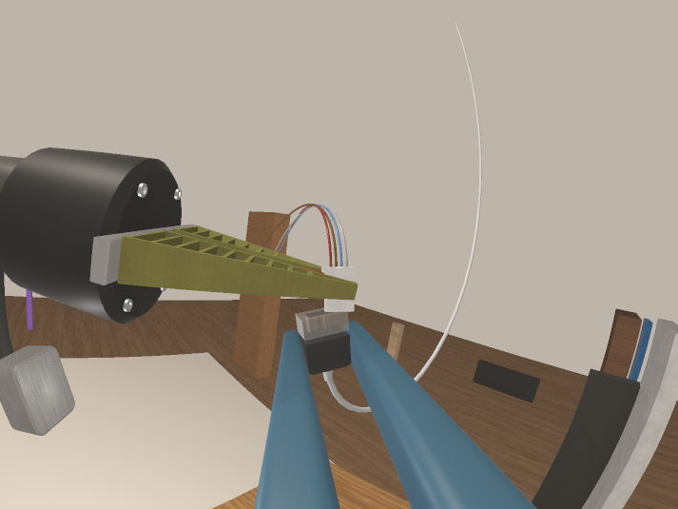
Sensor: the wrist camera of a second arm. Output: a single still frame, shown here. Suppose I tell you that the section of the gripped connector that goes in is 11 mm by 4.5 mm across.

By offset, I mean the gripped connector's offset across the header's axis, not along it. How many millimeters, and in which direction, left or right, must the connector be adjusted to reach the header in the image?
7 mm, left

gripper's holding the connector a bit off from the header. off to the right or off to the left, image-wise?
to the right

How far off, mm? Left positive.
-7 mm

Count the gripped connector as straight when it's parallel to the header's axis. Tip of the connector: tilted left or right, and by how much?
Left by 7.1°

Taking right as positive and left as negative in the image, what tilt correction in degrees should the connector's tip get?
7.1°

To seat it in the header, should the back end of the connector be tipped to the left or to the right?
left

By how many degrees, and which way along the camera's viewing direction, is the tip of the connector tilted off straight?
9.4° toward the camera

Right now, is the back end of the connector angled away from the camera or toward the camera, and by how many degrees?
Away from the camera, 9.4 degrees

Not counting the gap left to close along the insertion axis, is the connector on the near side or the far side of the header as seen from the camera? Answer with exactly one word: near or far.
near

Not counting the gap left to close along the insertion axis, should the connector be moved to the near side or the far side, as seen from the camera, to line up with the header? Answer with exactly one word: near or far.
far

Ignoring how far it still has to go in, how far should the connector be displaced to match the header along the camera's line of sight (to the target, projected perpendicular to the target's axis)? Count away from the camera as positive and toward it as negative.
+5 mm
